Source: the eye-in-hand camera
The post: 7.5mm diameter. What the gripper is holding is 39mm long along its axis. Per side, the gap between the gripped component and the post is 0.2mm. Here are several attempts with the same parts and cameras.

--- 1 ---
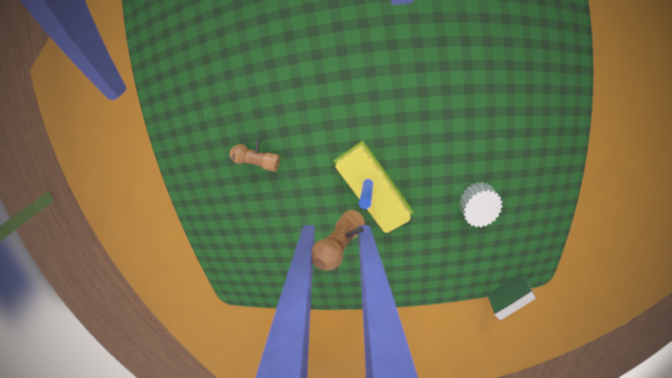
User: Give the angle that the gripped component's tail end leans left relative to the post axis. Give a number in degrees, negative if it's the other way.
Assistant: 16
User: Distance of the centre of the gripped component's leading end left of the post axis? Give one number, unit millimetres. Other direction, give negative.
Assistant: 4.7
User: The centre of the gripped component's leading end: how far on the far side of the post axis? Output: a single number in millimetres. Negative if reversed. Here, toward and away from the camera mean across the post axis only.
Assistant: 2.0

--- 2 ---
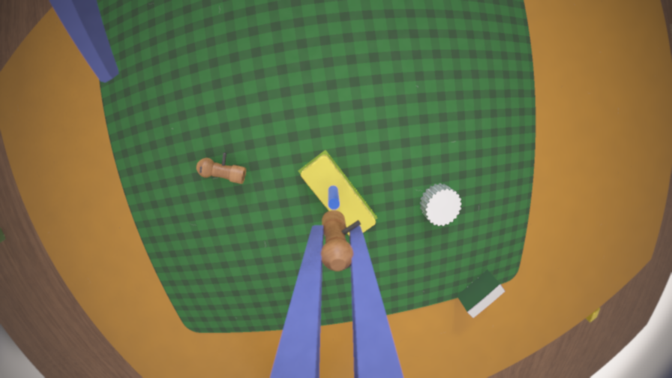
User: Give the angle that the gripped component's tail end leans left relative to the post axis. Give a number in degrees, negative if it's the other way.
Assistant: -1
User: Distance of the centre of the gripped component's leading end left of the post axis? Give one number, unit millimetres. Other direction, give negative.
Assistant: 0.7
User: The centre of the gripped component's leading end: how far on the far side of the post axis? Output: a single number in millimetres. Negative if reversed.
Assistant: 1.5

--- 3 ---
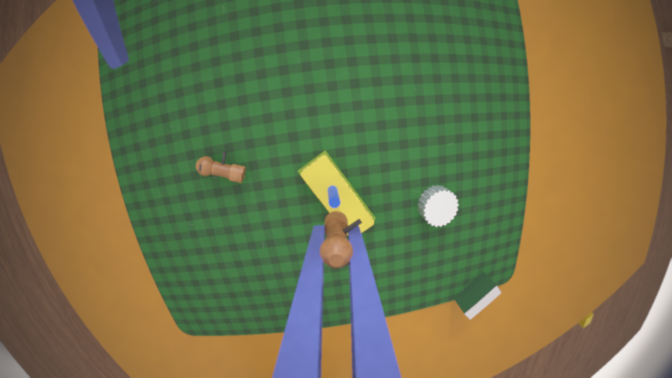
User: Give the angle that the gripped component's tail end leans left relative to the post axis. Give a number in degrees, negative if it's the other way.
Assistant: 4
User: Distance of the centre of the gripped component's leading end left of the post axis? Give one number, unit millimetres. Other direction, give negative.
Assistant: 0.8
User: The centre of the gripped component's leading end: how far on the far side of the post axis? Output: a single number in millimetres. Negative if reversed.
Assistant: 3.6

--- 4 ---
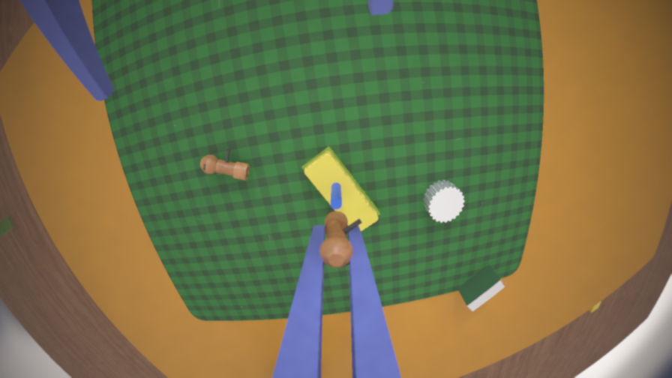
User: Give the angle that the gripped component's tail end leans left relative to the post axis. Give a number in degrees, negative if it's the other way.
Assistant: 0
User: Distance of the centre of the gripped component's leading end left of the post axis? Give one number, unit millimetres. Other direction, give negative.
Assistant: 0.0
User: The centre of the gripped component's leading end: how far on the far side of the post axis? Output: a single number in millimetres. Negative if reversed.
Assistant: 0.0

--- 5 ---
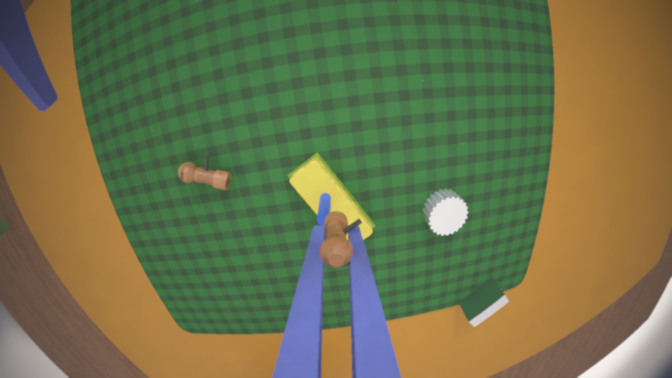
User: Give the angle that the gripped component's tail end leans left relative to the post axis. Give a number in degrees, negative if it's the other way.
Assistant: 0
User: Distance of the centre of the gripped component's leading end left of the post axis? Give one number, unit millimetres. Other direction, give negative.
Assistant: -7.3

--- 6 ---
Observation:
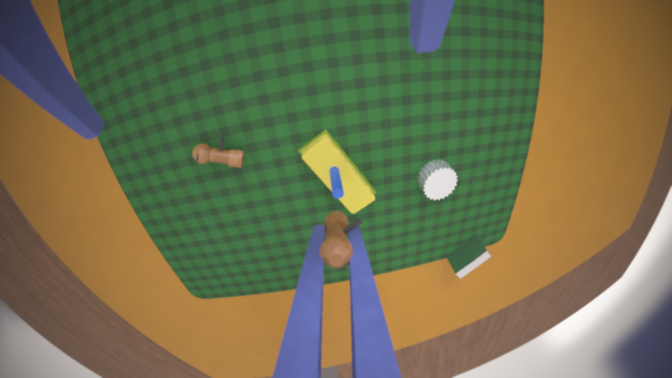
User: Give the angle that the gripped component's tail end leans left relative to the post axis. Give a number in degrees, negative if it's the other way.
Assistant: 3
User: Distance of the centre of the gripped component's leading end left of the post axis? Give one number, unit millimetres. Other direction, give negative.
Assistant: 3.8

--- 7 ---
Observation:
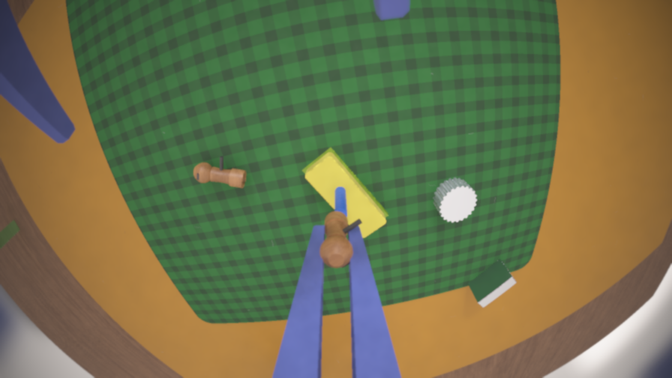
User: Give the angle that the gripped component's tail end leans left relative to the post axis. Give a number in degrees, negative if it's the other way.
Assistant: 0
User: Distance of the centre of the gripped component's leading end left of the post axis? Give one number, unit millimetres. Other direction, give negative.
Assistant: 2.7
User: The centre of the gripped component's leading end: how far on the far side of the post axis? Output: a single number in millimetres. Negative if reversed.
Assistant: -1.3

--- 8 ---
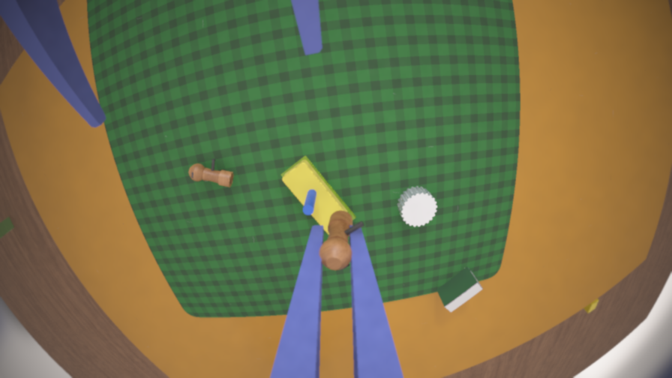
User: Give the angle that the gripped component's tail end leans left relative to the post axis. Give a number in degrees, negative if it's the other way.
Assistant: 5
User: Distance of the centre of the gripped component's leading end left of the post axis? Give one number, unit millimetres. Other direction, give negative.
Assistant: -20.9
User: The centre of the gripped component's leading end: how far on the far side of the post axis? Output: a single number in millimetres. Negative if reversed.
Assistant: -12.9
